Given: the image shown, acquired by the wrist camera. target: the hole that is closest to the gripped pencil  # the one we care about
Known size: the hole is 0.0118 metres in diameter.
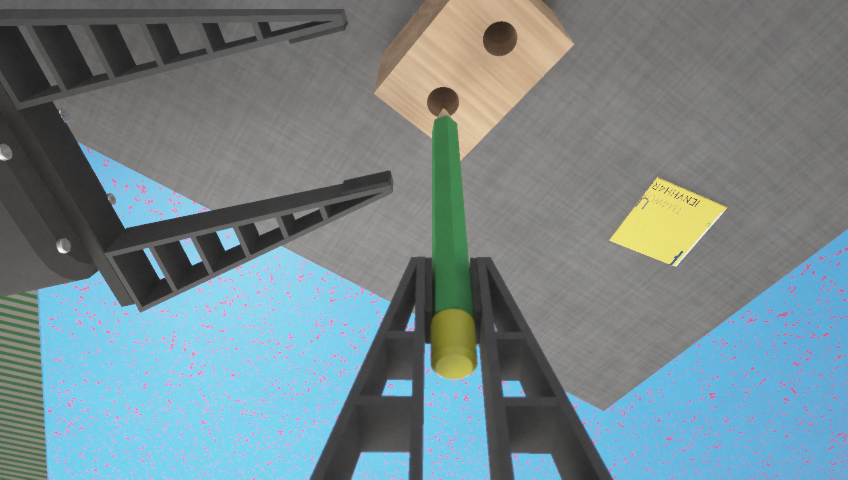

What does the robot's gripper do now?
It's lined up and straight, so slide it straight in.
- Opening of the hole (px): (443, 102)
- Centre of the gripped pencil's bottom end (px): (443, 109)
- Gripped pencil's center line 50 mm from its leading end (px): (446, 178)
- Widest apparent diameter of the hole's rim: 32 px
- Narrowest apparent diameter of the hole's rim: 31 px
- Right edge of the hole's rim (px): (459, 101)
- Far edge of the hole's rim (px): (443, 117)
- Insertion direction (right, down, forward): [0.01, -0.58, 0.82]
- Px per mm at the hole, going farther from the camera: 2.6
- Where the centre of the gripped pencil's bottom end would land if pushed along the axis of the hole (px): (443, 102)
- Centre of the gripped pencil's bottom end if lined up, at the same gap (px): (443, 109)
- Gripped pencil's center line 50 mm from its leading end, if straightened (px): (446, 178)
